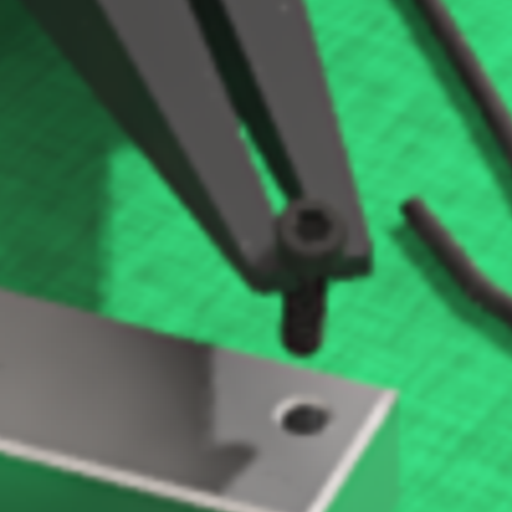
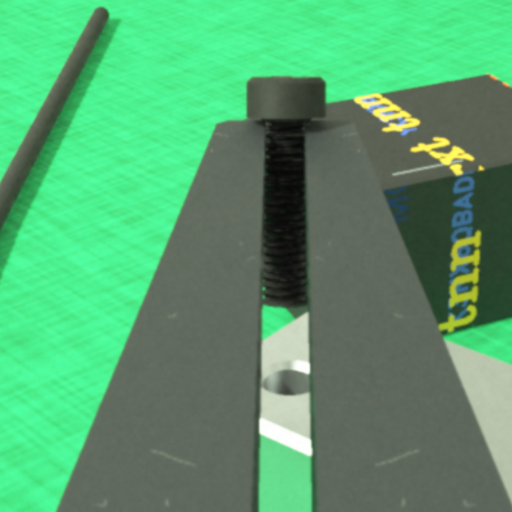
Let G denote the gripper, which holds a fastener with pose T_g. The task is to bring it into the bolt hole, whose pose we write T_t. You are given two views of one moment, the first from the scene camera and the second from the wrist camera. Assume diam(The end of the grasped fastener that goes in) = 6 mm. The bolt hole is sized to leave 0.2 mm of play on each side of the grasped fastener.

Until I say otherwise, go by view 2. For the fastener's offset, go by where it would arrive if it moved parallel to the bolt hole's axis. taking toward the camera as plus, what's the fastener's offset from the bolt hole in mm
+1.9 mm
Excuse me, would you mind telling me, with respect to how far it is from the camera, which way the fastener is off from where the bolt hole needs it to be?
Too near the camera
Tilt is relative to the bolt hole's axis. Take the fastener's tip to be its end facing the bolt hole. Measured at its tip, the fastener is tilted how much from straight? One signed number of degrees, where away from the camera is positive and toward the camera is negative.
-19°
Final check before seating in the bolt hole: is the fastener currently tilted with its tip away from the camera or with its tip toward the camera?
It is tilted with its tip 19° toward the camera.
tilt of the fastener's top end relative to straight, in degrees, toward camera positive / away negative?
-19°
